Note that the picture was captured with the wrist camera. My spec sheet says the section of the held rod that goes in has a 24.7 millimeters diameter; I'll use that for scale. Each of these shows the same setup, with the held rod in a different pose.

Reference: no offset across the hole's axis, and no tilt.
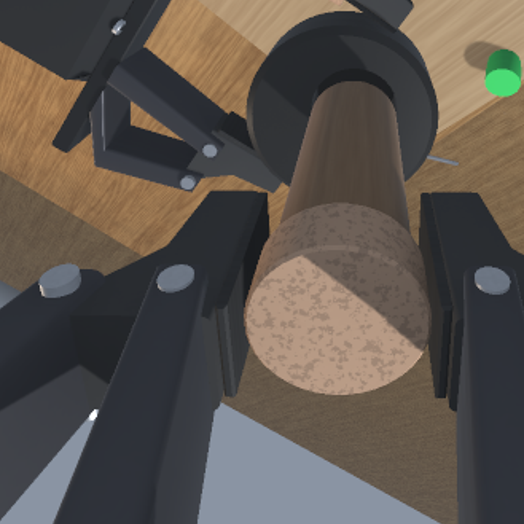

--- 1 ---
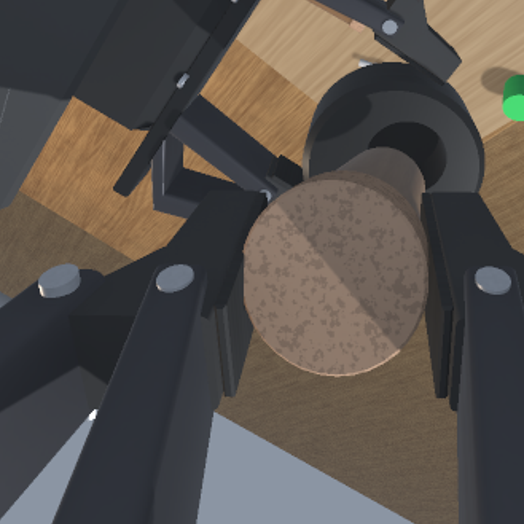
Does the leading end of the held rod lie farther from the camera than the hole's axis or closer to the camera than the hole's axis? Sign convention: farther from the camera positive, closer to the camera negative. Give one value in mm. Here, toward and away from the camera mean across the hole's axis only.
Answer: 0.7
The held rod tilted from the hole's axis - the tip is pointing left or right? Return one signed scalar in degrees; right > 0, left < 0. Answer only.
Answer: 5
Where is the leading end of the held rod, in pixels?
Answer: [382, 189]
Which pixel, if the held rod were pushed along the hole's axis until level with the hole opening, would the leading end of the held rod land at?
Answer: [381, 163]

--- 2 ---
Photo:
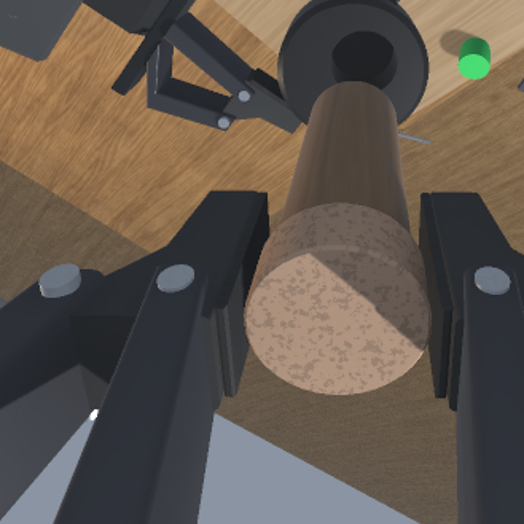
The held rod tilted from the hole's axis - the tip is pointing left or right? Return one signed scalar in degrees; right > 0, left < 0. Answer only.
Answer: 3
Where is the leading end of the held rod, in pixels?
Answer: [353, 121]
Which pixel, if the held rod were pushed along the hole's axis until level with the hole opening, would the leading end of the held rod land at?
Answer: [350, 64]

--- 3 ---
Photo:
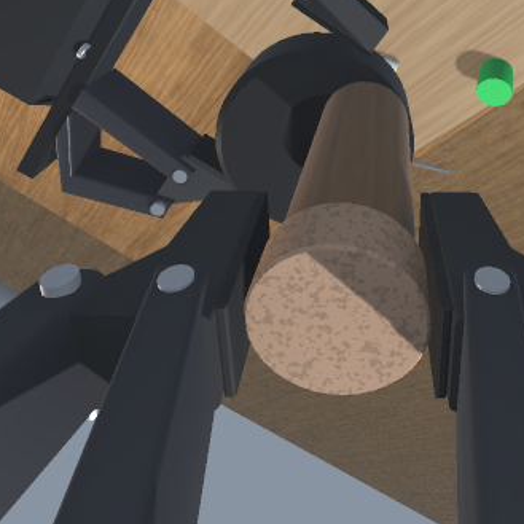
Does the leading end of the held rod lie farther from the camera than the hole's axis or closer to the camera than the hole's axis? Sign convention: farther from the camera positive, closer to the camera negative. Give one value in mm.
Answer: -6.5
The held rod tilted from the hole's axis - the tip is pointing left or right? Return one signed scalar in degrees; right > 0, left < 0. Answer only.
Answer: 3
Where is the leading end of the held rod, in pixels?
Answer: [365, 122]
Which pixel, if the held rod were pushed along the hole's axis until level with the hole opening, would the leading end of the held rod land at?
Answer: [365, 119]

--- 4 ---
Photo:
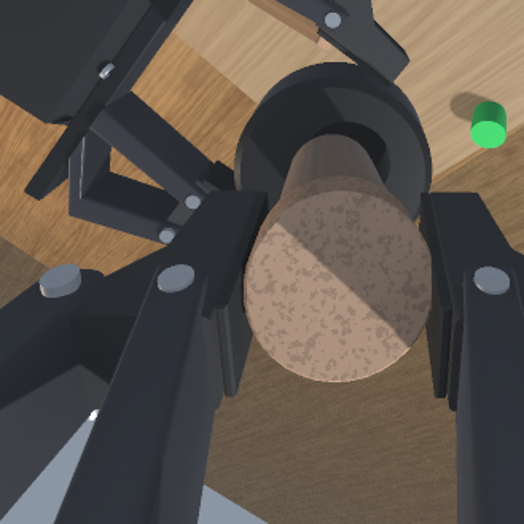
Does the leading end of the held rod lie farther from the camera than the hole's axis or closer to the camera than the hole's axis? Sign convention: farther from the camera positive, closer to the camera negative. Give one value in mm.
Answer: 3.0
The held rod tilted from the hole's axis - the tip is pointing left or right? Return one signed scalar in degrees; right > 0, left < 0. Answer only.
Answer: -3
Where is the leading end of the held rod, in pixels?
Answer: [331, 176]
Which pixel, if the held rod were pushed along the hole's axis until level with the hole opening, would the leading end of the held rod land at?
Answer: [332, 172]
